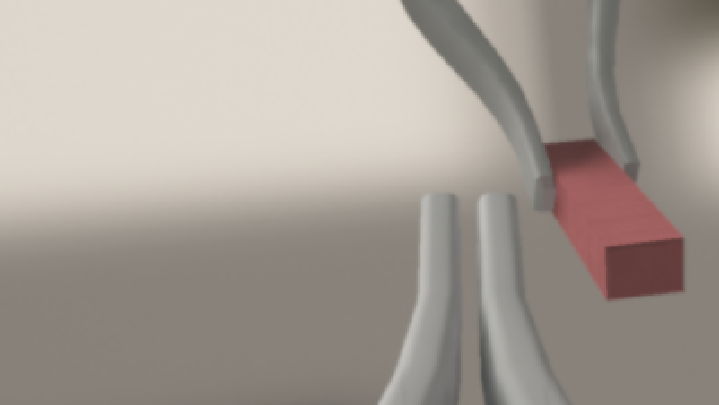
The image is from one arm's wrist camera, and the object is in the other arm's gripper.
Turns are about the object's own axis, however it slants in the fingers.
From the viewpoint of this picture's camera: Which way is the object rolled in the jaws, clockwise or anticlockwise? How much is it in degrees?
1 degree clockwise
